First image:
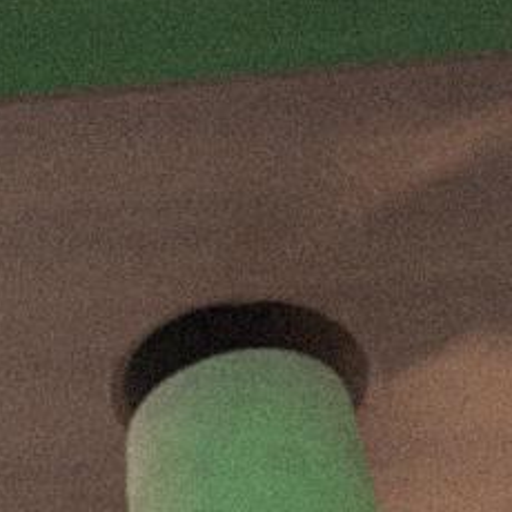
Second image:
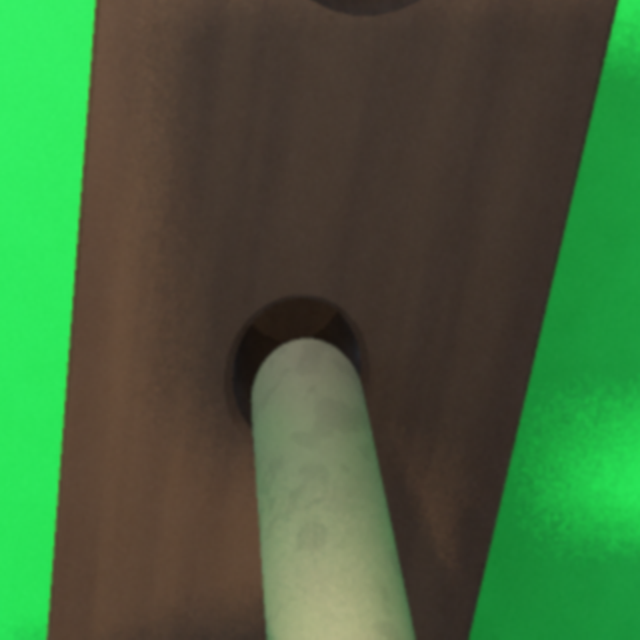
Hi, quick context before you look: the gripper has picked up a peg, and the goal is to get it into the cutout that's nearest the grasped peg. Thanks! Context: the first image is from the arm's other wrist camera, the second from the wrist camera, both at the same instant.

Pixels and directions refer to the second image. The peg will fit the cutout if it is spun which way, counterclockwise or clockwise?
clockwise

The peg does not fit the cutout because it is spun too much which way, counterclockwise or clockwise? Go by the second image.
counterclockwise

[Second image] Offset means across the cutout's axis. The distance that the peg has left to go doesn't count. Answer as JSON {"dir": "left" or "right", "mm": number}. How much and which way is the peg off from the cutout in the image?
{"dir": "right", "mm": 1.0}

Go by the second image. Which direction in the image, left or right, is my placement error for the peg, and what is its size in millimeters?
Right, 1.0 mm

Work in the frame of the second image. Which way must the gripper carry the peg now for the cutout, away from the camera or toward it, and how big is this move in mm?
Away from the camera, 0.6 mm.

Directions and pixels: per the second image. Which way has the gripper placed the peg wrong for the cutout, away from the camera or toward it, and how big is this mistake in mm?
Toward the camera, 0.6 mm.

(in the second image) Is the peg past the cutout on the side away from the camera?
No

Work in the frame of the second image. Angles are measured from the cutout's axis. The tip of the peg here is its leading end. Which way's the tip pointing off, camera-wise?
Toward the camera.

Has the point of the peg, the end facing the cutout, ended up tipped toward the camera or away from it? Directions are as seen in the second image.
Toward the camera

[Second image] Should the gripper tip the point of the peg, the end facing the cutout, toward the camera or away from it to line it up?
Away from it

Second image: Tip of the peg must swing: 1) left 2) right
2

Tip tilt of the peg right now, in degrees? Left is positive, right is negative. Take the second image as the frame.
+3°

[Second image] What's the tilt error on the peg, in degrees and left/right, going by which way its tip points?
3° left
